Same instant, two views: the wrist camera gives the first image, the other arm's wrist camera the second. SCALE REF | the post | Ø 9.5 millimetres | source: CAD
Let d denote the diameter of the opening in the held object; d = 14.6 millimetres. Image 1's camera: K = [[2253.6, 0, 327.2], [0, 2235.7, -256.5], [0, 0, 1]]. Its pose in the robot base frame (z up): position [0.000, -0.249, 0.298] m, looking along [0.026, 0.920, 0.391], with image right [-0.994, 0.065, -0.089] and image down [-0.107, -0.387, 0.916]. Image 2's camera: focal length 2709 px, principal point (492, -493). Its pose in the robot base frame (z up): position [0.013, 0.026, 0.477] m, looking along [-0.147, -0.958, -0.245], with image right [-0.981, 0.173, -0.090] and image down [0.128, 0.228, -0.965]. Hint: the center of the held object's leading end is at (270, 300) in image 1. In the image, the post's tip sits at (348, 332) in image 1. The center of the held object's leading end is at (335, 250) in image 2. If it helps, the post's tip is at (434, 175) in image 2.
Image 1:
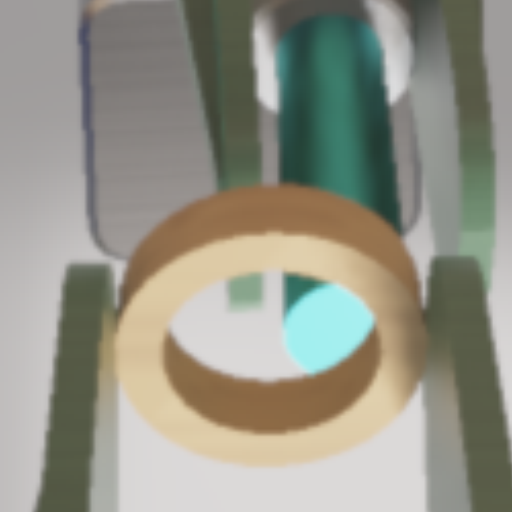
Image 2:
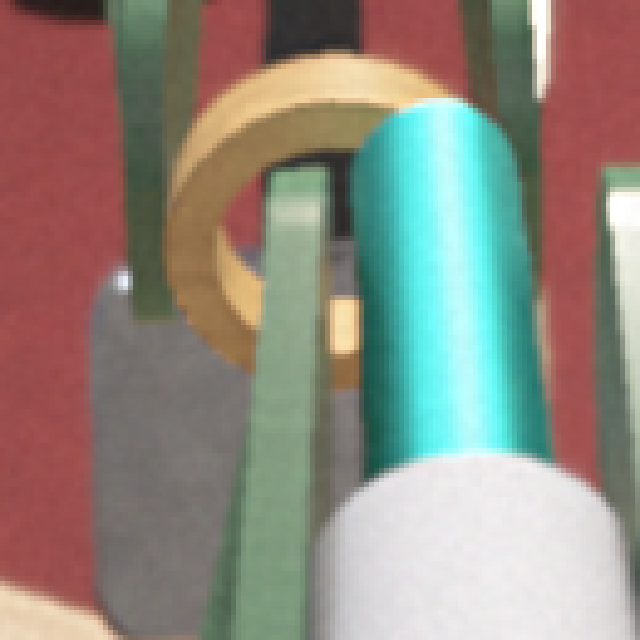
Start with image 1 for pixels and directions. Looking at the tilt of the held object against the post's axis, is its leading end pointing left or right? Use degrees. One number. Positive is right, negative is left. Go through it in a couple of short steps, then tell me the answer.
Leading end at (270, 300)
10 mm back along its center line: (273, 407)
If it were straight, that would be at (273, 407)
The difference has a component of 0.0 px right
At about 15.57 px/mm, that's 0.0 / 15.57 = 0.0 mm
Its rear end leans asin(0.0 / 10) = 0° that way
=> 0
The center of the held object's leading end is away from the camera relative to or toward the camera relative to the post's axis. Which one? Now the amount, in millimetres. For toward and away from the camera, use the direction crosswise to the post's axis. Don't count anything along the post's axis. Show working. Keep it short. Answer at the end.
Leading end at (270, 300), post at (348, 332)
Gap along the axis ≈ 6.5 mm
Pushed straight on, it lands at (268, 236)
Its miss has a component of 100.2 px toward the camera
Scale that way ≈ 10.56 px/mm
Offset = 100.2 / 10.56 = 9.5 mm
=> toward, 9.5 mm
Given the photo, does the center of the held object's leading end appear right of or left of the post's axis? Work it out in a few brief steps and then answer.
Leading end at (270, 300), post at (348, 332)
Gap along the axis ≈ 6.5 mm
Pushed straight on, it lands at (268, 236)
Its miss has a component of 75.2 px left
Scale that way ≈ 13.94 px/mm
Offset = 75.2 / 13.94 = 5.4 mm
=> left
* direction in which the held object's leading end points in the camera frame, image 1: [-0.04, -0.48, 0.88]
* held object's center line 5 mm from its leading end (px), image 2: (334, 204)
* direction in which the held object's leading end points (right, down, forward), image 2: [0.07, 0.33, -0.94]
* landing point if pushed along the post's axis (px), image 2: (337, 315)
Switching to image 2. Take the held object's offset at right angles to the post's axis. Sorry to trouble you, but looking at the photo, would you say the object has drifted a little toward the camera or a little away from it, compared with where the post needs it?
away
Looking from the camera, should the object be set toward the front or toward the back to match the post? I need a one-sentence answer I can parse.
It should be set toward the front.
